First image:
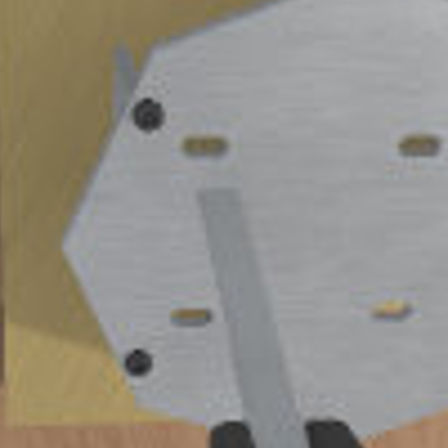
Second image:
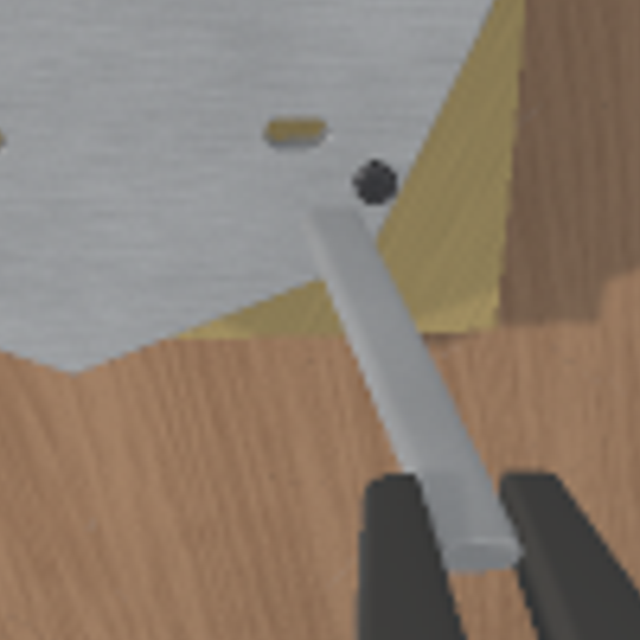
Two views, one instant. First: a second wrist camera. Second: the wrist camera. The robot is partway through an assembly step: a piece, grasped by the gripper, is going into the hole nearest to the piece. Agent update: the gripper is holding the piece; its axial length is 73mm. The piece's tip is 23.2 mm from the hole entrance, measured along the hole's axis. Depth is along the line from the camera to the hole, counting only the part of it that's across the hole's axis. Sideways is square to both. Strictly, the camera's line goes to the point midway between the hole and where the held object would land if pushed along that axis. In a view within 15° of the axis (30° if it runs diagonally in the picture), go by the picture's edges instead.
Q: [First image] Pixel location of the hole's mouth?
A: (204, 147)

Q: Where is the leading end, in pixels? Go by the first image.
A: (219, 195)

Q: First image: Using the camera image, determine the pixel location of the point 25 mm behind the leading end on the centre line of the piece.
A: (239, 274)

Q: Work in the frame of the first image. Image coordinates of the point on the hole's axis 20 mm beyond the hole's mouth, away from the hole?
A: (222, 196)

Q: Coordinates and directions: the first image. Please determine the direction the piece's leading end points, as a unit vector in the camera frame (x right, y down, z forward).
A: [0.05, -0.62, 0.78]

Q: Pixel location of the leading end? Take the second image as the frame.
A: (330, 220)

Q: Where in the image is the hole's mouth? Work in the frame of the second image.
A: (297, 134)

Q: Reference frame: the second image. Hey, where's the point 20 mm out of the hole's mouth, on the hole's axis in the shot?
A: (318, 196)

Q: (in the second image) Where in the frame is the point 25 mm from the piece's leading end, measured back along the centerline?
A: (372, 311)

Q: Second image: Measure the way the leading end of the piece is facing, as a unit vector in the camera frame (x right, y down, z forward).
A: [-0.02, -0.49, 0.87]

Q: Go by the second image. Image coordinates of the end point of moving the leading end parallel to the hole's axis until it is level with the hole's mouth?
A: (305, 147)

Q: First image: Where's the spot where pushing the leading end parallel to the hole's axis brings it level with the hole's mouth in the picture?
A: (198, 138)

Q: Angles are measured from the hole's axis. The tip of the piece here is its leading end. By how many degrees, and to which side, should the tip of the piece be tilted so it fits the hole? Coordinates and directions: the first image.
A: 3° to the left

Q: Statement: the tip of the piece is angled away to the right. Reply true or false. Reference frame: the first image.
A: true

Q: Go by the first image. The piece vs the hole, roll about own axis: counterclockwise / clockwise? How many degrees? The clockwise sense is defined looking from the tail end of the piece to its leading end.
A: Can't tell exactly from this view: probably between 25° clockwise and 4° counterclockwise. A closer look or another angle would help.

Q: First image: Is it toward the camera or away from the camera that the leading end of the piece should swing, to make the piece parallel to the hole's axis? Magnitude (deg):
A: 1° away

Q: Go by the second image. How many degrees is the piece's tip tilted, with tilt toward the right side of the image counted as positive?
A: -3°
